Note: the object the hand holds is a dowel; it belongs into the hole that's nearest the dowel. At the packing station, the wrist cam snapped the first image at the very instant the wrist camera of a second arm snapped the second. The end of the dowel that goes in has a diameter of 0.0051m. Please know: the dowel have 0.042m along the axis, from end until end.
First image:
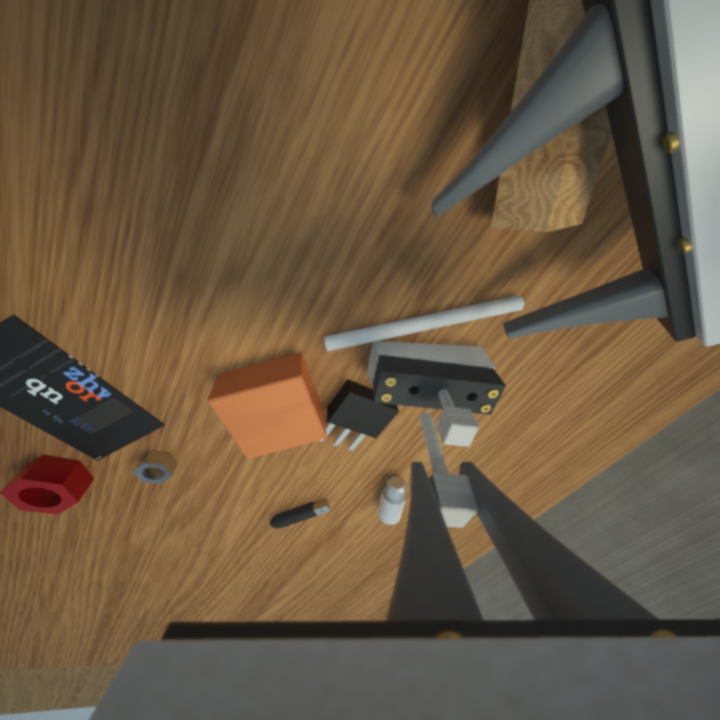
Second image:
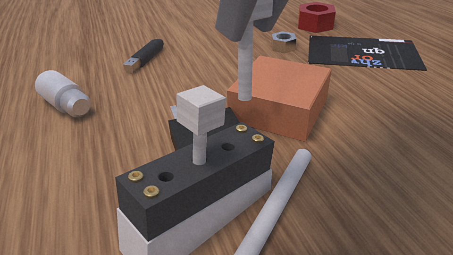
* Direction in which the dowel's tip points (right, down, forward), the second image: [0.01, 0.88, 0.48]
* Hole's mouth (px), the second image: [228, 146]
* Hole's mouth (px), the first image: [414, 390]
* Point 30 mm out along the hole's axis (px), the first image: [426, 435]
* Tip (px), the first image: [425, 416]
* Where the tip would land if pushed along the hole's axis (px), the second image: [238, 151]
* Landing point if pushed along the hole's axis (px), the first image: [415, 382]
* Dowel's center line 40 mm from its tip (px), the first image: [451, 513]
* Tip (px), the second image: [244, 98]
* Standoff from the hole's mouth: 24.8 mm
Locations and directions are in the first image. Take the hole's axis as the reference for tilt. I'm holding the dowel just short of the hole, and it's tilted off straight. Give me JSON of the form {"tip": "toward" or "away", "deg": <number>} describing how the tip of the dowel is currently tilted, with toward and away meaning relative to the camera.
{"tip": "toward", "deg": 5.5}
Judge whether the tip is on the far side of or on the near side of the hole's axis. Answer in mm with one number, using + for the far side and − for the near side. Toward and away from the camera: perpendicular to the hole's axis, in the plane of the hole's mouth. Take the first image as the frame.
-5.4
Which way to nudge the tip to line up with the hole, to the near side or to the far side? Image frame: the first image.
Far side
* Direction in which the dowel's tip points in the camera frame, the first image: [-0.02, -0.61, 0.80]
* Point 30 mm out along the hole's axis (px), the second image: [233, 81]
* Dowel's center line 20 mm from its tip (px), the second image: [245, 45]
